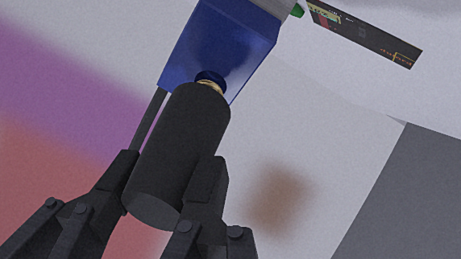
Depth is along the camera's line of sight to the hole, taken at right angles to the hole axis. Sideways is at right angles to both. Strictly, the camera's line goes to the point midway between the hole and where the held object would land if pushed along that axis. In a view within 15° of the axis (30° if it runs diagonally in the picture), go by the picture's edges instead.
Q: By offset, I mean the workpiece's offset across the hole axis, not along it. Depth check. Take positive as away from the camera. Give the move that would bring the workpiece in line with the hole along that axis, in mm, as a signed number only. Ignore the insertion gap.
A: +2.8
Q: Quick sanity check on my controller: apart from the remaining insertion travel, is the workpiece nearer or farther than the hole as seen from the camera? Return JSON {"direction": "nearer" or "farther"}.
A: {"direction": "nearer"}
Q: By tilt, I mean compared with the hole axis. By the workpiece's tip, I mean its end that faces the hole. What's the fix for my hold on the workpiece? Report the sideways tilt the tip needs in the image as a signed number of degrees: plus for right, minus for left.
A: -3°
